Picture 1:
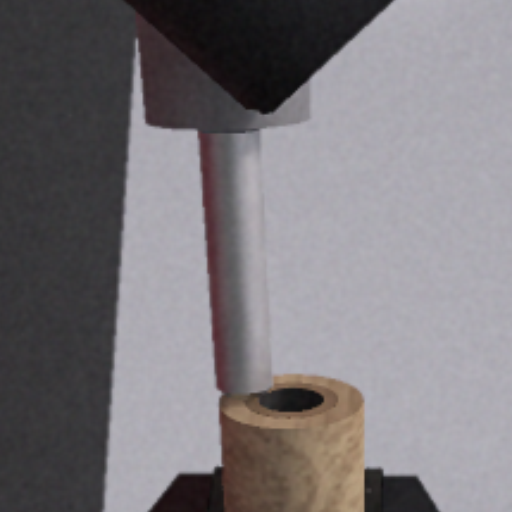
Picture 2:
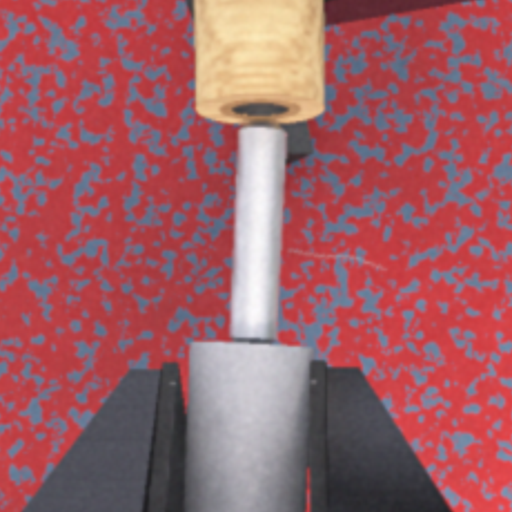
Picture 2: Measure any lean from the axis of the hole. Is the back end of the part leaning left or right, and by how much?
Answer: Left, 3°
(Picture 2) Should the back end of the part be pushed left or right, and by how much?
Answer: Right, 3°
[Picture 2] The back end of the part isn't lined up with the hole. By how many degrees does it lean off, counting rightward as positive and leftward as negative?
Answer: -3°
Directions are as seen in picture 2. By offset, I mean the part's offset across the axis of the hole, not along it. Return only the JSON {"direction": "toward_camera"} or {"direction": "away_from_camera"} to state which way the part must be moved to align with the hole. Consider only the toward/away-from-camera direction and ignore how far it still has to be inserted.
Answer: {"direction": "toward_camera"}
